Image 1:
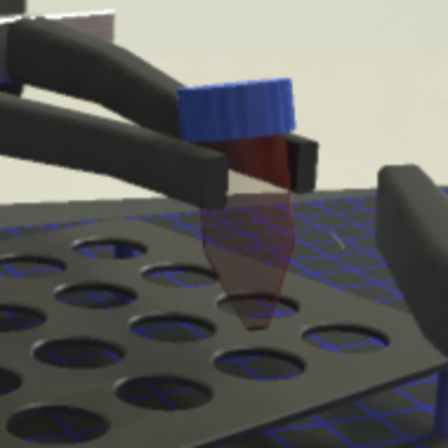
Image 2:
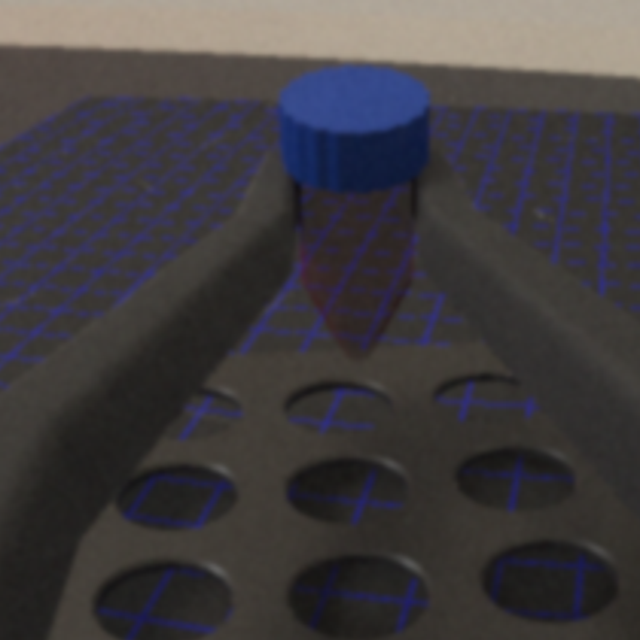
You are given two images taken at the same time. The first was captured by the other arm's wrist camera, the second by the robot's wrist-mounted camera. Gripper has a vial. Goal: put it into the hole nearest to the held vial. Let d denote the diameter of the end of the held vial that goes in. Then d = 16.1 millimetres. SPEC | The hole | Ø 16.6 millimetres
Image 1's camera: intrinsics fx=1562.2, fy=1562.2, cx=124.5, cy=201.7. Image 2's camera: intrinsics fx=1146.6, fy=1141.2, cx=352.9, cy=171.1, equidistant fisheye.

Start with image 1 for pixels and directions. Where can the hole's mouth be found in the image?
(258, 362)
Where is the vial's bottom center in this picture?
(257, 328)
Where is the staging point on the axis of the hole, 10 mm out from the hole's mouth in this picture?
(262, 310)
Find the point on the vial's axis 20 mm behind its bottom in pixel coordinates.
(246, 216)
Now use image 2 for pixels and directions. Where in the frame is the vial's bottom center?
(358, 352)
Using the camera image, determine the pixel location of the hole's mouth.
(339, 404)
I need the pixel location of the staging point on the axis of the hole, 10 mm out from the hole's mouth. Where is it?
(337, 347)
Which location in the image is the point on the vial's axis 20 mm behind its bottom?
(356, 244)
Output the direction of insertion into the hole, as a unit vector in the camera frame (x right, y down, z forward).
[0.03, 0.95, 0.31]
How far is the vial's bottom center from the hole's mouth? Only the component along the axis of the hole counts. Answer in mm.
7.8 mm
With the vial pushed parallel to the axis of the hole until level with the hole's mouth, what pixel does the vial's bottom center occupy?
(359, 396)
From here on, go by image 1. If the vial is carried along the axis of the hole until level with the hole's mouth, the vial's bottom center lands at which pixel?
(254, 369)
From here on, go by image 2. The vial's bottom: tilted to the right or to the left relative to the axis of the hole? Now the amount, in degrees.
0.4 degrees left
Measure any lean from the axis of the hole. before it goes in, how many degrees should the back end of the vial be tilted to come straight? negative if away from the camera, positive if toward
-12.4°
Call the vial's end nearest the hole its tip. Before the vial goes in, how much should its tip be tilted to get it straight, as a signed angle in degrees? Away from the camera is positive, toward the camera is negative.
-12.4°
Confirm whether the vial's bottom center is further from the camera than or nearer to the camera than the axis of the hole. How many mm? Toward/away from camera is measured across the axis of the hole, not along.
2.3 mm further
